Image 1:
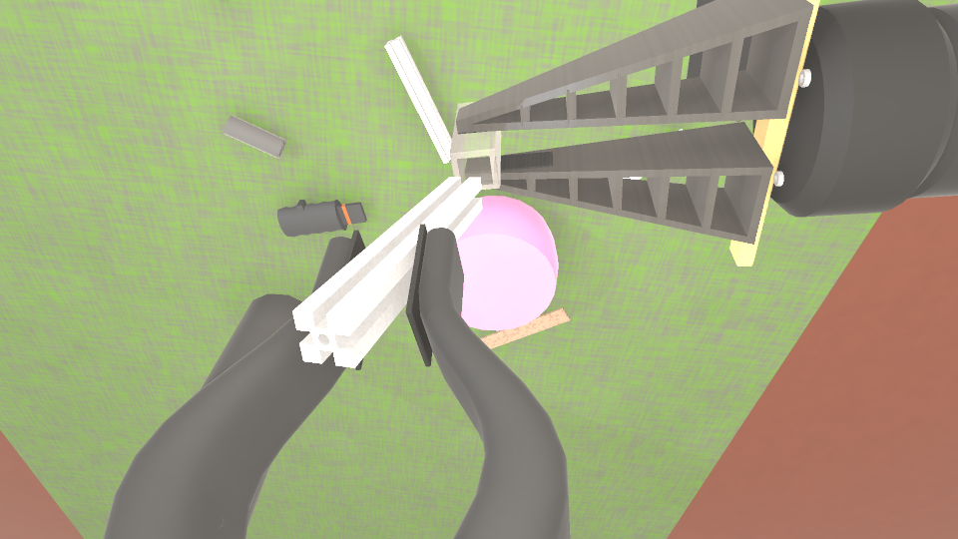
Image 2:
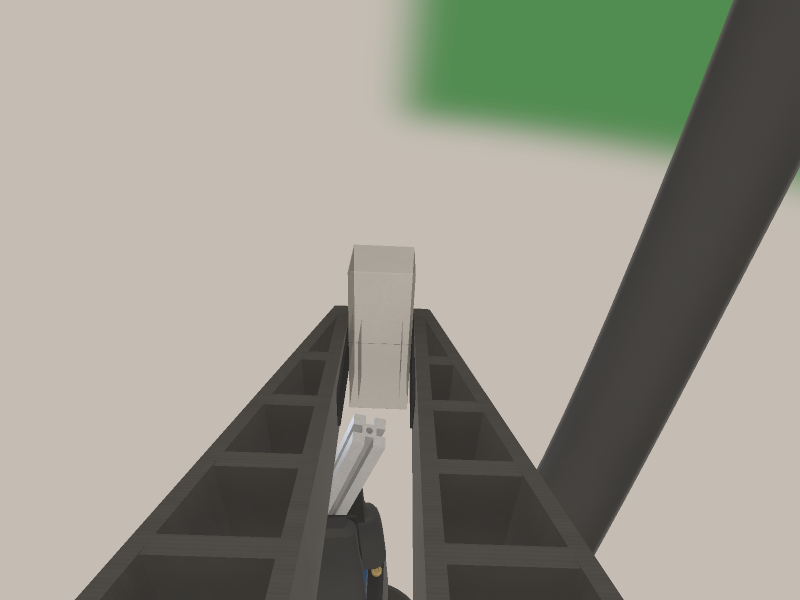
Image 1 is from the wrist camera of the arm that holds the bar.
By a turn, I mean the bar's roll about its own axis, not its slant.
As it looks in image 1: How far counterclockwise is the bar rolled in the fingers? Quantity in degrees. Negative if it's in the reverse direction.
-4
